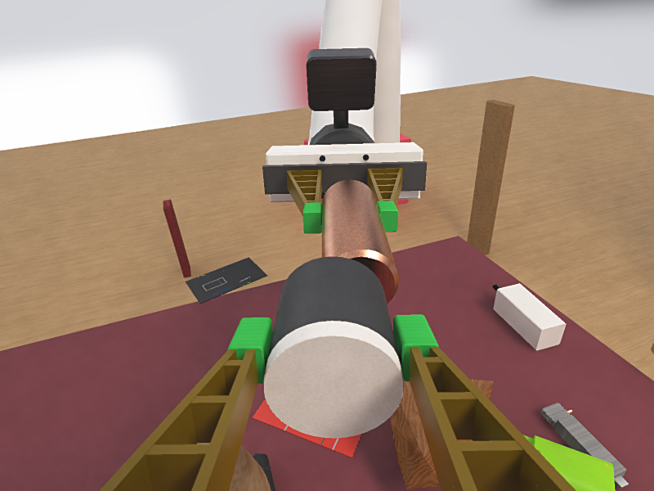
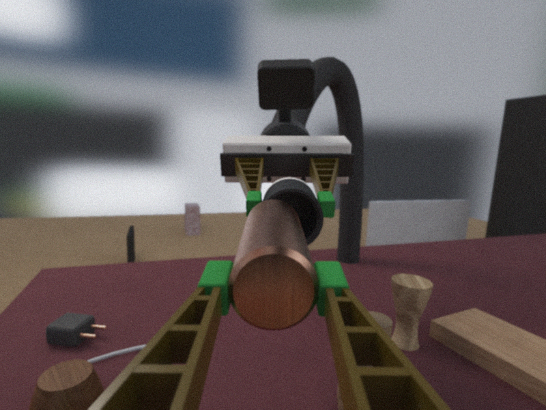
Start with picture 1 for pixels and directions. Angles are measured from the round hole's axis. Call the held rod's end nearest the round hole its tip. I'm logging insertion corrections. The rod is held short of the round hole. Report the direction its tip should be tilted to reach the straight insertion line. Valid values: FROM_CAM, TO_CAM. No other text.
TO_CAM

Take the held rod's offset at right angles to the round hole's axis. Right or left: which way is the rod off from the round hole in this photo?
It's off to the right.

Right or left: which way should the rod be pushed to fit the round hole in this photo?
It should be pushed to the left.

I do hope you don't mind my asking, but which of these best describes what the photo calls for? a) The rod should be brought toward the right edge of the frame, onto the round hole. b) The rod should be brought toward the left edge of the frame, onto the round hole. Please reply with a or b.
b
